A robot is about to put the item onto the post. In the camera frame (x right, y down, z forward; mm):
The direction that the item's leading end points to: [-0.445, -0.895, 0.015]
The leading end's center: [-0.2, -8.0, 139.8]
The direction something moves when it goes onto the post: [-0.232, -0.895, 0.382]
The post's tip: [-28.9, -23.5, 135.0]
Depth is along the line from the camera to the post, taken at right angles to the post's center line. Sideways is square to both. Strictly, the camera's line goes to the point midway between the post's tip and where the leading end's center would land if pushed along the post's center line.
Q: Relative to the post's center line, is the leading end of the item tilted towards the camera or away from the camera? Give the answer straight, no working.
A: Towards

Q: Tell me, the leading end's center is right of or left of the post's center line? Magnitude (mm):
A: 24.9 mm right

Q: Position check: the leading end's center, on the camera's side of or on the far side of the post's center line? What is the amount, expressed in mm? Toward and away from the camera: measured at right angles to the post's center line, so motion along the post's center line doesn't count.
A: 10.8 mm to the far side

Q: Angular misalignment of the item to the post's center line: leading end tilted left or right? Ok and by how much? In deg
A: 14 deg left
